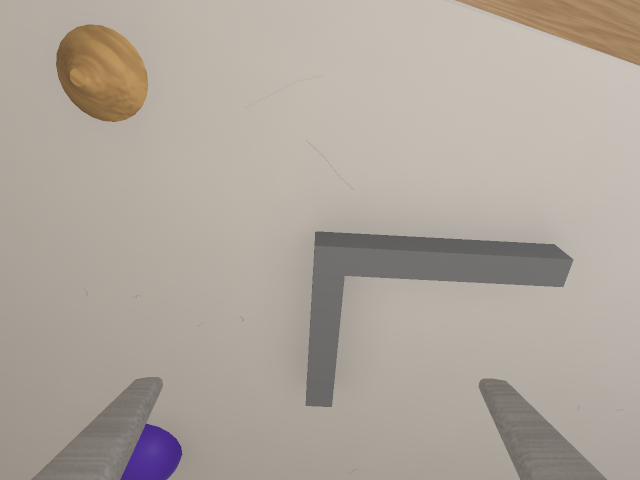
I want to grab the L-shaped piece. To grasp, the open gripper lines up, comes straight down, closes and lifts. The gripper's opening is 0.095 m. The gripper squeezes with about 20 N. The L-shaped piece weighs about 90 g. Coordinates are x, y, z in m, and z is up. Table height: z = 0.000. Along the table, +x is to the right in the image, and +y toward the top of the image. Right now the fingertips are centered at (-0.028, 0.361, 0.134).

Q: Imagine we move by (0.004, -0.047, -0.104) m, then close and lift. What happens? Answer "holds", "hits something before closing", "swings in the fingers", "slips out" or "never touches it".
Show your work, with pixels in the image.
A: Open fingertips: (248, 309) and (408, 310)
Their height above the table: 0.029 m
Way in: clear.
Between the pads: nothing. They close 0.009 m short of it.
Answer: never touches it
